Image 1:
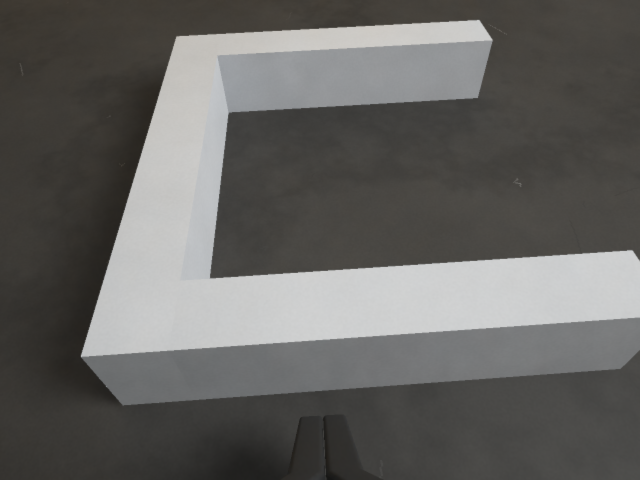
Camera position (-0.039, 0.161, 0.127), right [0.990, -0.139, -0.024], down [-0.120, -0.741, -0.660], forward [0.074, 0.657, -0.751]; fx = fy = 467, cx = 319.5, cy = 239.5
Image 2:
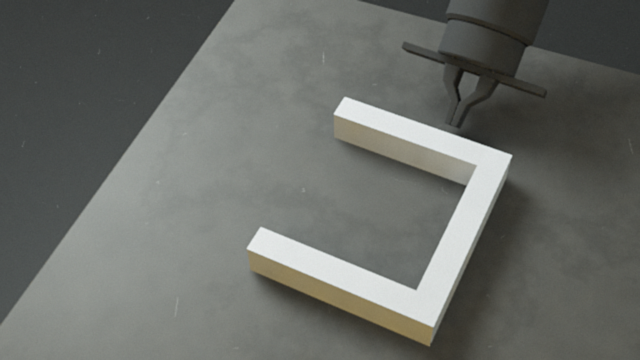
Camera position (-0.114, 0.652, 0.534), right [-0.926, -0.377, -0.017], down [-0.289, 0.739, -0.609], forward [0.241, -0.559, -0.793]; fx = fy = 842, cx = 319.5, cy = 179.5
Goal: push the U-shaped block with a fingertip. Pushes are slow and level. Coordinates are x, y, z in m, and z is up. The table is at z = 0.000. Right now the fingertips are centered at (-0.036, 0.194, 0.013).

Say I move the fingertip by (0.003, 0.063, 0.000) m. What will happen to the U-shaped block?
It slides along with almost no turn.
